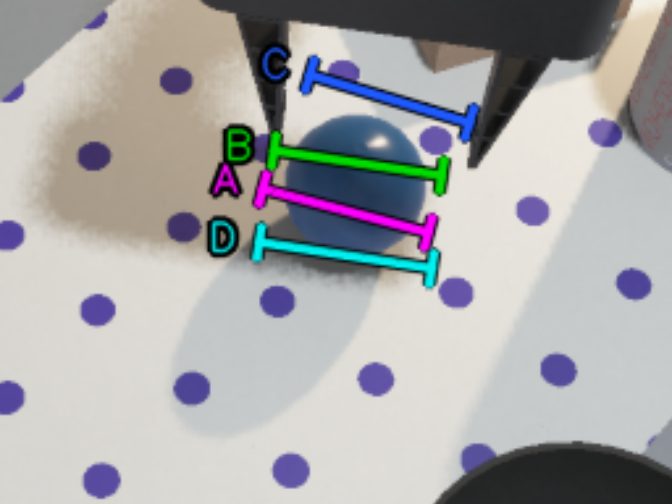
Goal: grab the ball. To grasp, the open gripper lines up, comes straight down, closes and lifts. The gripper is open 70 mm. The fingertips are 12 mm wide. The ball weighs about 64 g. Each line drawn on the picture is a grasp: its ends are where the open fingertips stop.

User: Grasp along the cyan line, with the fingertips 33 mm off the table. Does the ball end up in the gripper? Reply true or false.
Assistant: false
